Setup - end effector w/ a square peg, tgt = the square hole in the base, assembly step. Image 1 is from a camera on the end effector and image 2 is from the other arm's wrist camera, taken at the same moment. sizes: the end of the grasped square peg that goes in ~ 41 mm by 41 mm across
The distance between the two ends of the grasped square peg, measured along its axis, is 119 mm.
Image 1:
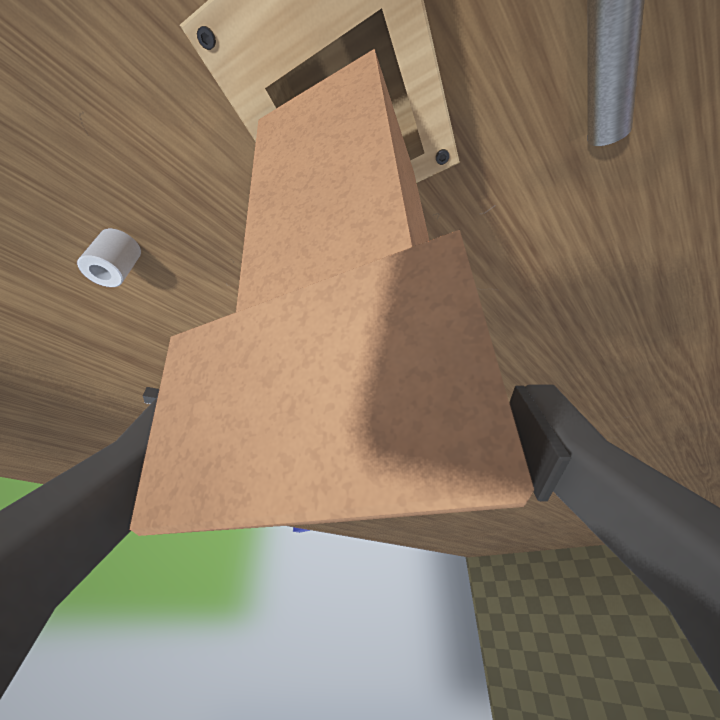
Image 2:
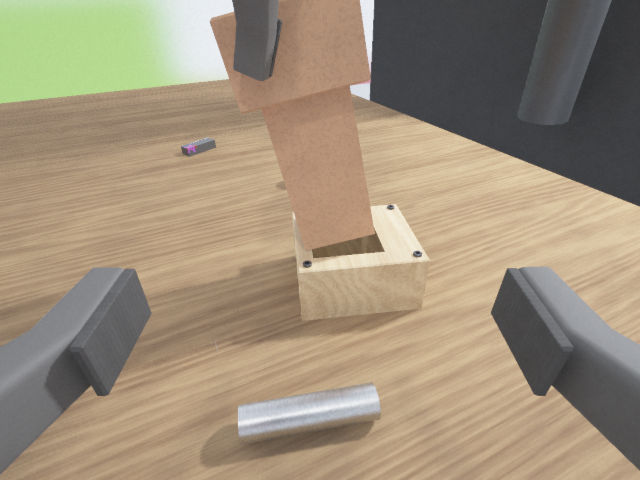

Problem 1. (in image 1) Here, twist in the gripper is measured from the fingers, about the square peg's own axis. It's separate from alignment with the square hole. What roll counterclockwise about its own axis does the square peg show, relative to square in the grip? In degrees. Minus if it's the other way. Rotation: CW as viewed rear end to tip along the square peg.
24.2
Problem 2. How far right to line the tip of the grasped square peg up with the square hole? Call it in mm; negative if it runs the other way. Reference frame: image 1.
2.0
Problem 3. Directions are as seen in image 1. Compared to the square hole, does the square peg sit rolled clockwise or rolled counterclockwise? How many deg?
Clockwise, 1.1 degrees
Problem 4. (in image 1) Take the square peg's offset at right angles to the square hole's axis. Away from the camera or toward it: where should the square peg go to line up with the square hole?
Toward it
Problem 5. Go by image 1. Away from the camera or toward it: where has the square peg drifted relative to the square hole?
Away from it
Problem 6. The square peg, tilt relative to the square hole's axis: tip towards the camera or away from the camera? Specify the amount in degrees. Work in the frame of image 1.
Towards, 10.1 degrees
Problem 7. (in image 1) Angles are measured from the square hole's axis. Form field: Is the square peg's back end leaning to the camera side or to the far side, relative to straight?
The back end leans 10.1° to the far side.
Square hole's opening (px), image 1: [350, 123]
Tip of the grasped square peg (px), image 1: [342, 148]
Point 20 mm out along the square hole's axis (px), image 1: [349, 146]
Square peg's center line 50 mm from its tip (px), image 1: [351, 253]
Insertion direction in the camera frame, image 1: [0.00, -0.80, 0.60]
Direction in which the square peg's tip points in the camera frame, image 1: [-0.07, -0.89, 0.44]
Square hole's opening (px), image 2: [343, 235]
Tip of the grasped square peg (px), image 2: [335, 224]
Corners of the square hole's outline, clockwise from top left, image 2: [307, 220], [368, 215], [385, 251], [313, 258]
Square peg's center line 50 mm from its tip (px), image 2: [317, 148]
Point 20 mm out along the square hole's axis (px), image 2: [343, 206]
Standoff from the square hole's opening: 5.5 mm
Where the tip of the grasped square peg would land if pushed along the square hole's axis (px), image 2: [335, 231]
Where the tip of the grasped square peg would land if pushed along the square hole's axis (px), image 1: [343, 141]
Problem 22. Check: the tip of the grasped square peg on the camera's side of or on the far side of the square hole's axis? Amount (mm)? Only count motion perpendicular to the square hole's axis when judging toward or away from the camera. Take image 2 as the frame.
Far side, 4.2 mm
